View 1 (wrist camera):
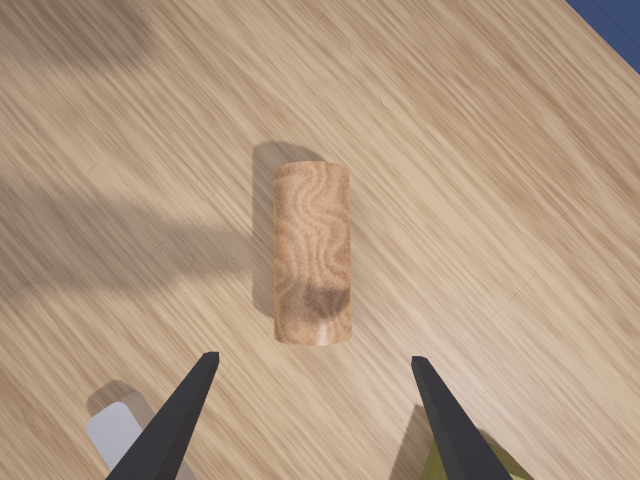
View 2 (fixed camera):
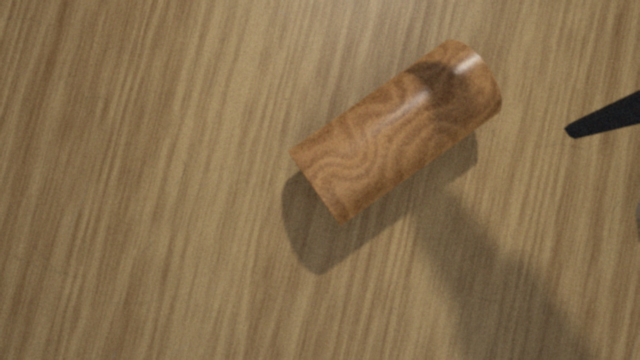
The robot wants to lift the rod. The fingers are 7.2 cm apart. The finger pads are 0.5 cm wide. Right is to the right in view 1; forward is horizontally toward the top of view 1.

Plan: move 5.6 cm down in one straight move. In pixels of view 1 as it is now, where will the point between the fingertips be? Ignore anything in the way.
(316, 326)

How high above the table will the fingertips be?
1.2 cm

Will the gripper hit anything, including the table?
No

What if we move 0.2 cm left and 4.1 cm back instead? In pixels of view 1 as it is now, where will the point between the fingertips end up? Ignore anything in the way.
(310, 474)

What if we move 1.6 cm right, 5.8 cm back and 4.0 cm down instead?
(348, 453)

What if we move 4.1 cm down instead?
(316, 332)

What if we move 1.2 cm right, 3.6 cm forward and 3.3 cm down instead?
(339, 262)

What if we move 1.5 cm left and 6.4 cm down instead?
(290, 323)

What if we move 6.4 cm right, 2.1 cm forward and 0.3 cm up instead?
(488, 301)

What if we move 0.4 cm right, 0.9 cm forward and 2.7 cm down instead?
(325, 320)
